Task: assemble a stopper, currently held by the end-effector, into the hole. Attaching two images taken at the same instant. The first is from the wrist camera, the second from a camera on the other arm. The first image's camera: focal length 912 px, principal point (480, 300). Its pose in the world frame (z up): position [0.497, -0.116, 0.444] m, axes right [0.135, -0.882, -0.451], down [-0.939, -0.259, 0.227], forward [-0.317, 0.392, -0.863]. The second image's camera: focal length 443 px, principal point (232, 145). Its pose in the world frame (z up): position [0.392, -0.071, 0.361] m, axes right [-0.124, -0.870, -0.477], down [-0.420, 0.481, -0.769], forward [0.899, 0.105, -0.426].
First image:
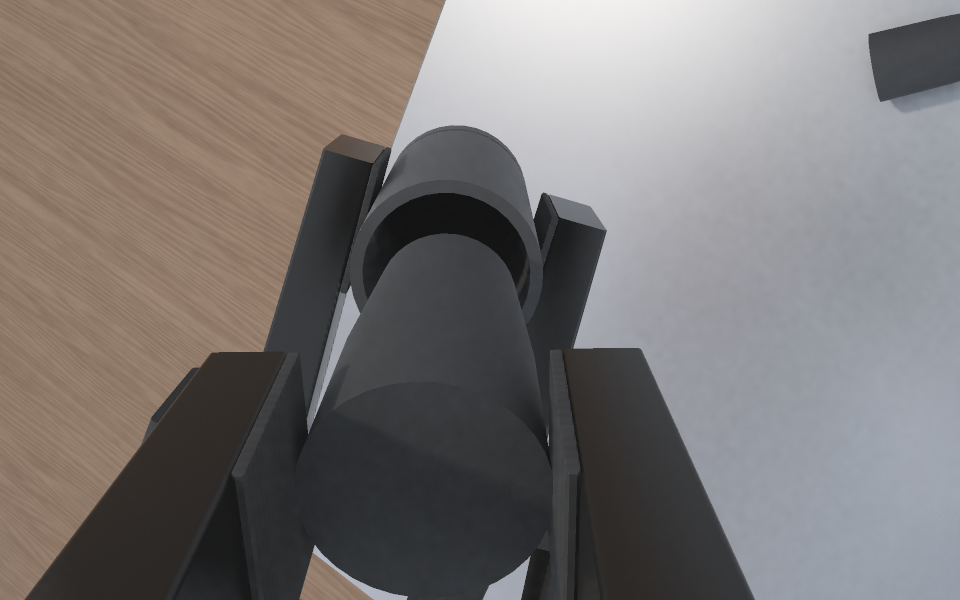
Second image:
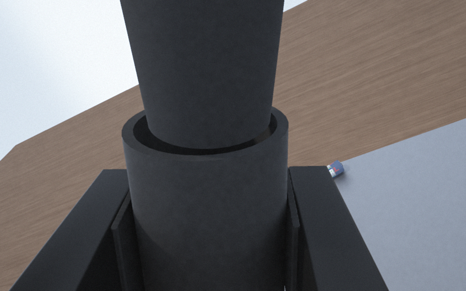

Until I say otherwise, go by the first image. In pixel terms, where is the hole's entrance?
(446, 275)

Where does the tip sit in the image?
(447, 298)

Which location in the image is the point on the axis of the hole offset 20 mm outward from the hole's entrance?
(440, 324)

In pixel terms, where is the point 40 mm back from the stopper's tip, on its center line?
(428, 461)

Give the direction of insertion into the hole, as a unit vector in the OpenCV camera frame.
[0.00, -0.32, 0.95]

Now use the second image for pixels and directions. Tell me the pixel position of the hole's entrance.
(205, 123)

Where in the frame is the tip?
(209, 117)

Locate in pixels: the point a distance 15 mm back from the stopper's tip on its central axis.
(204, 21)

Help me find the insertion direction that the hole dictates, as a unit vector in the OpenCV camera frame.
[0.03, 0.90, 0.43]

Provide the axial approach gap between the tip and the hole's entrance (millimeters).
2 mm

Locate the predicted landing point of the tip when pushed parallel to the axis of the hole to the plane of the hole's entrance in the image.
(210, 129)

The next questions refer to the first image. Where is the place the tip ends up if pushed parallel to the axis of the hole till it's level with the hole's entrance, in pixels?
(447, 293)

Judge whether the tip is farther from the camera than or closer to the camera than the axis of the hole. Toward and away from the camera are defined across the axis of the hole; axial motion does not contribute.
Farther

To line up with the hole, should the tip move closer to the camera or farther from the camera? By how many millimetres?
Closer, 3 mm

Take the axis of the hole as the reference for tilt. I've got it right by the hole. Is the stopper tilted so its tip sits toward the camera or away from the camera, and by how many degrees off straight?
Tip toward the camera, 5.2°

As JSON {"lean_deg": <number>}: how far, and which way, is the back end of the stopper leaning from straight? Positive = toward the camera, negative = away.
{"lean_deg": -5.2}

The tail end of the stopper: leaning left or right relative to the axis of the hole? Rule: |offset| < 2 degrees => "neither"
neither

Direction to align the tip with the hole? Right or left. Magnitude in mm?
Left, 1 mm

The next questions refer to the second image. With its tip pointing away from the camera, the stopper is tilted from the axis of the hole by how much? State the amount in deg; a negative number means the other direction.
5.2
